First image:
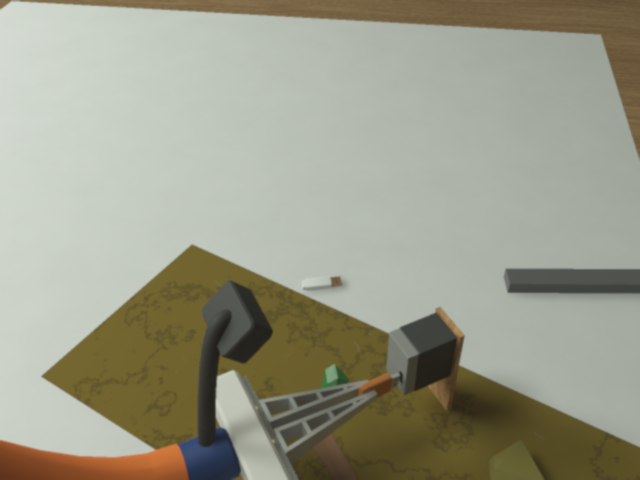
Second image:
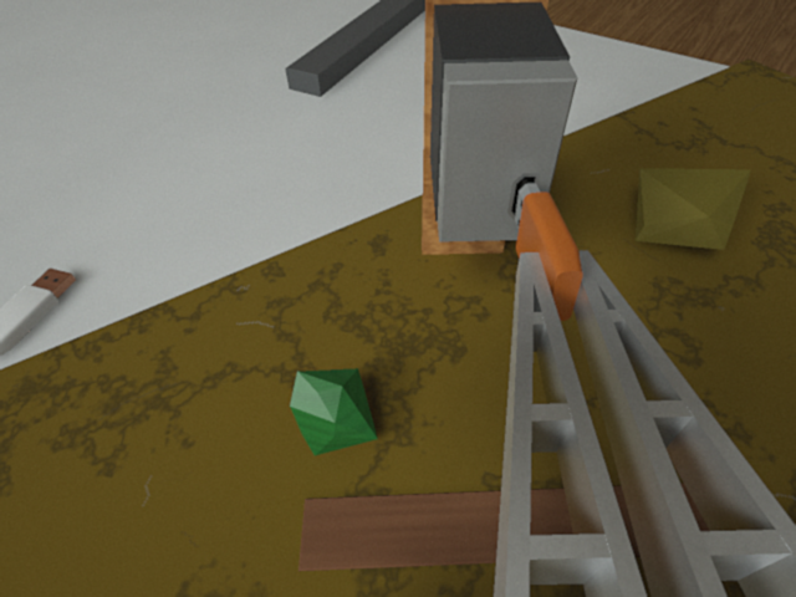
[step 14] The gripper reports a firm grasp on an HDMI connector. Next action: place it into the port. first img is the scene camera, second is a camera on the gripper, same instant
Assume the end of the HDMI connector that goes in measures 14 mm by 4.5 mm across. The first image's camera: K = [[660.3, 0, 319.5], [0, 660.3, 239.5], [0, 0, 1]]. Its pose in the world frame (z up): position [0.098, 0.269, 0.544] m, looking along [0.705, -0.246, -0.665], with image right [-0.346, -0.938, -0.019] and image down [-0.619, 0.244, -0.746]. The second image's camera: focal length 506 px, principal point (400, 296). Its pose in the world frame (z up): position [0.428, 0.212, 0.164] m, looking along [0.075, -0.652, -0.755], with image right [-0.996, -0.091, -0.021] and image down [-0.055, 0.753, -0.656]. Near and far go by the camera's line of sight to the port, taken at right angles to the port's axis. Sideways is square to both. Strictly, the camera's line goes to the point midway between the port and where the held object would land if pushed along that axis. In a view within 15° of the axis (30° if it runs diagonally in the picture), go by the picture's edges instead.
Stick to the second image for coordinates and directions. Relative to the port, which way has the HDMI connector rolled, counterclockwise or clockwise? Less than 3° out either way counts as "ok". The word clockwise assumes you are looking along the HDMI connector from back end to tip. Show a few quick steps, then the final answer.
Across its tip, its midline runs from (516, 205) to (532, 203)
Matched to the port, that would run from (516, 204) to (532, 204)
So it's rolled about 1° counterclockwise
Answer: ok
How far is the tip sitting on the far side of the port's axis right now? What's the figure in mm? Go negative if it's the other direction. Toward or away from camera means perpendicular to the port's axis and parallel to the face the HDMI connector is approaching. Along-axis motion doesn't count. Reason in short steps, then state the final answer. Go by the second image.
The second image: tip at (524, 204), port at (522, 197)
The first image: tip at (397, 378), port at (400, 377)
Let g be the gap along the axis, d the offset away from the second image's camera, and s the offset to the right in the second image
s ≈ 0.0 mm
In the second image it looks 2.0 mm out along the axis: 0.64 g + 0.76 d = 2.0
In the first image it looks 3.0 mm out along the axis: 0.94 g + 0.22 d - 0.28 s = 3.0
Solving: g = 3.2 mm, d = -0.1 mm
Answer: -0.1
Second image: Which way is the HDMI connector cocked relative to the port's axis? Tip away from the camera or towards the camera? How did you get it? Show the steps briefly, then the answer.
If it were straight, the HDMI connector would be seen about 41° from end-on
It's seen about 38° from end-on
Its back end leans 41 - 38 = 3° towards the camera, so its tip points away from the camera
Answer: Away
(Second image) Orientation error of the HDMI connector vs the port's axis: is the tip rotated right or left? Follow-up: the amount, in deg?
Left, 5°
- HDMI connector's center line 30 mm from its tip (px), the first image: (368, 391)
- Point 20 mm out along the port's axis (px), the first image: (380, 385)
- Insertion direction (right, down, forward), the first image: [0.90, -0.31, 0.32]
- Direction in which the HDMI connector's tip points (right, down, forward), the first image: [0.87, -0.27, 0.41]
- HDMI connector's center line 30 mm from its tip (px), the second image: (553, 273)
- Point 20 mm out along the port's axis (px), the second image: (535, 244)
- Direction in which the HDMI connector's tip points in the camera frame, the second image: [-0.07, -0.69, 0.72]
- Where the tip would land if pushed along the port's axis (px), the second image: (522, 197)
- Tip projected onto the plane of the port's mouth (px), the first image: (400, 377)
